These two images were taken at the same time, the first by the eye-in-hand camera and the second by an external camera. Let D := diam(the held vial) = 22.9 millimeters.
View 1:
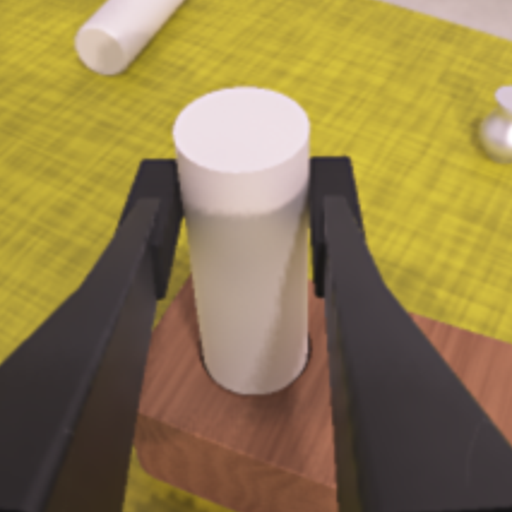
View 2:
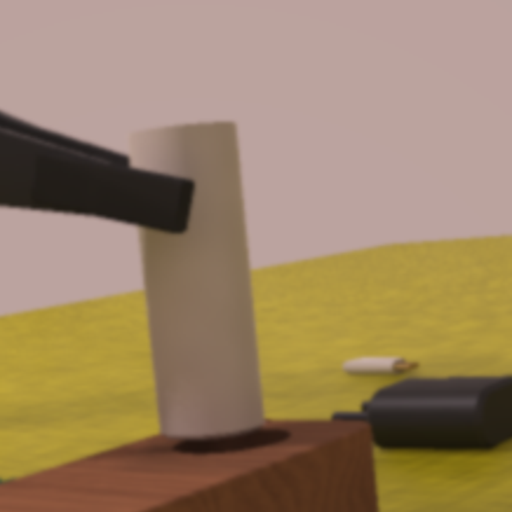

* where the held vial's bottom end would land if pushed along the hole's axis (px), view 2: (214, 442)
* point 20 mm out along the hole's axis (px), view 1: (254, 290)

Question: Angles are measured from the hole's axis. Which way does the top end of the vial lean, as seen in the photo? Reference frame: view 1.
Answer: Left

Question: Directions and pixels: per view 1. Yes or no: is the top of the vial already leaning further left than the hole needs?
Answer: yes
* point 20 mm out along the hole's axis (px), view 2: (221, 350)
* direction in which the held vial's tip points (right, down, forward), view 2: [0.10, 0.98, 0.19]
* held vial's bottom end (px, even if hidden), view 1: (255, 354)
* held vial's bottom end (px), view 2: (212, 431)
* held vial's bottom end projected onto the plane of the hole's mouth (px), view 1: (255, 360)
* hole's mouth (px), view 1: (255, 346)
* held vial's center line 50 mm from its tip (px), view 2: (188, 198)
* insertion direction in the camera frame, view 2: [0.12, 0.97, 0.22]
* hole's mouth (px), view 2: (231, 441)
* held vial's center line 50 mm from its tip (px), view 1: (244, 189)

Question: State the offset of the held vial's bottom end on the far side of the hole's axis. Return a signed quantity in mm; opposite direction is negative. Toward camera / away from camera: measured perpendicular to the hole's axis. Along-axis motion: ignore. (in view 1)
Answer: -4

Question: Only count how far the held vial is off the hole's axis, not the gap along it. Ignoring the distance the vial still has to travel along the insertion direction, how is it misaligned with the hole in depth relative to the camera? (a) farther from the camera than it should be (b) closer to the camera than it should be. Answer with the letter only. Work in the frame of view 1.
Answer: b

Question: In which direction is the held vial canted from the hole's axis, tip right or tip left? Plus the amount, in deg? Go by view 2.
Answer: left, 1°
